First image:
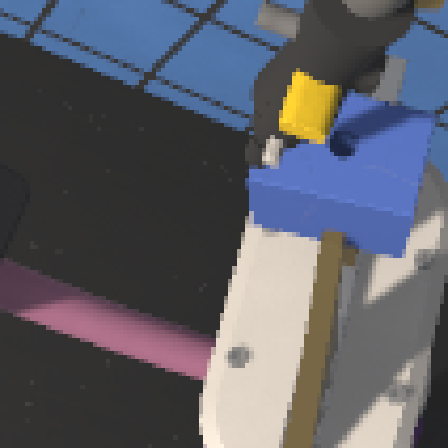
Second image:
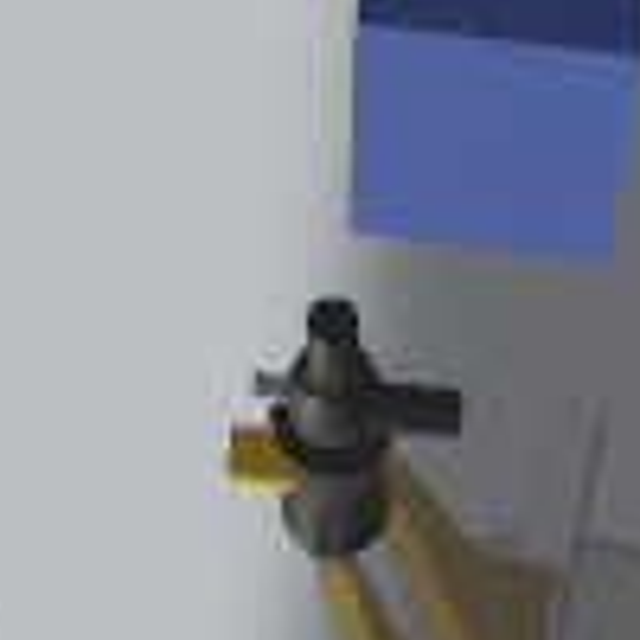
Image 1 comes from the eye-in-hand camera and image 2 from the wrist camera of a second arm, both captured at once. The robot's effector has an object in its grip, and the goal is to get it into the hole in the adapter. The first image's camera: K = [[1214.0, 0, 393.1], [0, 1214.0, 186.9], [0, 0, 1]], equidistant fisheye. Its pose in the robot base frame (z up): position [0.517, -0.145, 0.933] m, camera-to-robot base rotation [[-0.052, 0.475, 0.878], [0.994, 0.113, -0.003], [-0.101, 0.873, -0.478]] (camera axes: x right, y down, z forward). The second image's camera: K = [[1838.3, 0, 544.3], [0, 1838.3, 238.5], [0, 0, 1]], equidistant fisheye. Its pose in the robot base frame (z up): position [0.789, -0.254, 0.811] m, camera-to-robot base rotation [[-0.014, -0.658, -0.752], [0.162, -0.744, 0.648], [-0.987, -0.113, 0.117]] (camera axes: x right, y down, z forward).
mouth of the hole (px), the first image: (343, 143)
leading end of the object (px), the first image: (258, 154)
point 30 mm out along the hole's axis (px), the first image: (352, 59)
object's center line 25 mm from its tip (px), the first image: (297, 96)
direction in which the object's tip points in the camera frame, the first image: [-0.30, 0.28, 0.91]
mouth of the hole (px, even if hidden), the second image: (494, 112)
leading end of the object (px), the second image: (332, 320)
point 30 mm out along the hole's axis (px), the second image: (469, 331)
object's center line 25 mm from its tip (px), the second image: (333, 417)
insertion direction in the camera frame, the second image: [0.10, -0.61, -0.79]
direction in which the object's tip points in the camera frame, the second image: [0.10, -0.40, -0.91]
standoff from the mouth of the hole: 14.8 mm
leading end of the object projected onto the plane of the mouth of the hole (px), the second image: (333, 205)
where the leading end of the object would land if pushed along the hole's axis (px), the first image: (260, 190)
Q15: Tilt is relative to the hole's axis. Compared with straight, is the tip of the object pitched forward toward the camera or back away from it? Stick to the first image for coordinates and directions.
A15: The tip is pitched back away from the camera.
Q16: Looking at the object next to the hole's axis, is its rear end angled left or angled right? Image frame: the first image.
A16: right
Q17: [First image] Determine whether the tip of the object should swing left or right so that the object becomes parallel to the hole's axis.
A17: right
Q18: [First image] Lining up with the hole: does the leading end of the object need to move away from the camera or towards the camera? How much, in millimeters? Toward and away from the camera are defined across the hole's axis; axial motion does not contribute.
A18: 8.5 mm away
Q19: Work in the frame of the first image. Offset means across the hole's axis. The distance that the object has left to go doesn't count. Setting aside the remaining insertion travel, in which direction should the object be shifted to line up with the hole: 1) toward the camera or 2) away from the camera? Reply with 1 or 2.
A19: 2
